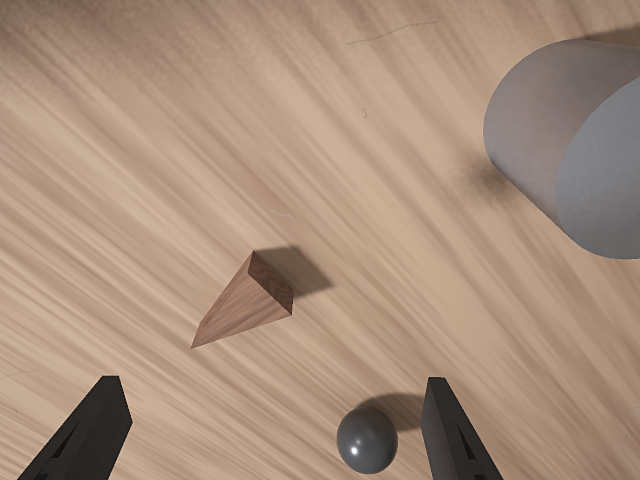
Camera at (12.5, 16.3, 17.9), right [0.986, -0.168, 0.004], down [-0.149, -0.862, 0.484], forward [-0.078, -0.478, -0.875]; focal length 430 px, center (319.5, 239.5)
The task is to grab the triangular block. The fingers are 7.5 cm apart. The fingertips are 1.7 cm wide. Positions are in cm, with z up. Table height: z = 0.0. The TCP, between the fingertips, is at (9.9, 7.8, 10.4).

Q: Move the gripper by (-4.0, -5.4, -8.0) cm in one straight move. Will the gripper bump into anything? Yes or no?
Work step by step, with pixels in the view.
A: Path of the gripper's tip: (275, 400) to (232, 352)
Height above the table: 10.4 cm to 2.4 cm
Nothing is in the way.
Answer: No
